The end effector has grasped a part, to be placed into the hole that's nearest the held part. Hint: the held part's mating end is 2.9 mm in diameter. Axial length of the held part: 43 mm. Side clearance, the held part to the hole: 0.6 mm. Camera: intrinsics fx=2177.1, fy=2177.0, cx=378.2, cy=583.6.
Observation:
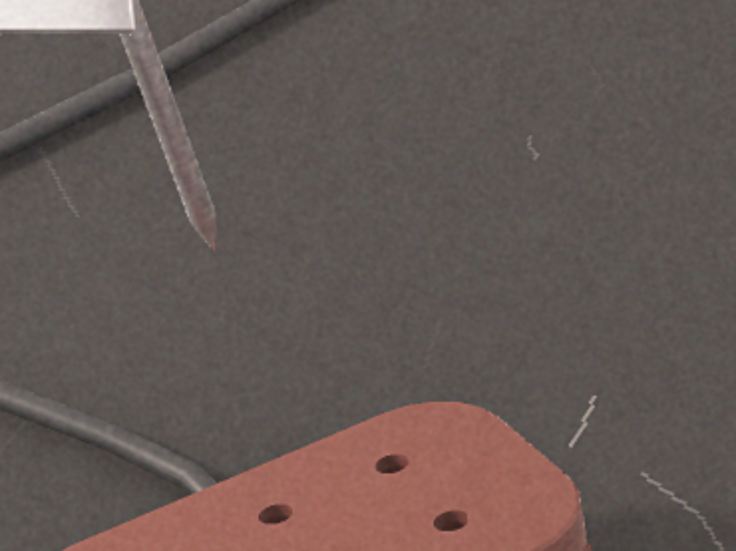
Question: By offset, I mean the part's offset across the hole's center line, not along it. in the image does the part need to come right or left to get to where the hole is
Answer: left
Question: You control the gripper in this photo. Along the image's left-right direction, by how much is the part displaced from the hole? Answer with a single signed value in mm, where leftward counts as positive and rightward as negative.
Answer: -0.9 mm
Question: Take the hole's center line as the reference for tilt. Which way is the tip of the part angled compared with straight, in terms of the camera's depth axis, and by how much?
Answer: Away from the camera, 10°
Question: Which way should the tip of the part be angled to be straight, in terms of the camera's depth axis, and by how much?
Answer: Toward the camera, 10°
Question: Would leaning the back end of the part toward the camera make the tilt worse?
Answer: Yes
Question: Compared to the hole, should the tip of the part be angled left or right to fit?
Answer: Left.
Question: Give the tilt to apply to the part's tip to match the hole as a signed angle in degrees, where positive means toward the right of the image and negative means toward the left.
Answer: -5°
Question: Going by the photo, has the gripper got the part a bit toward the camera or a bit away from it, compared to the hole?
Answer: A bit away from the camera, 1.1 mm.
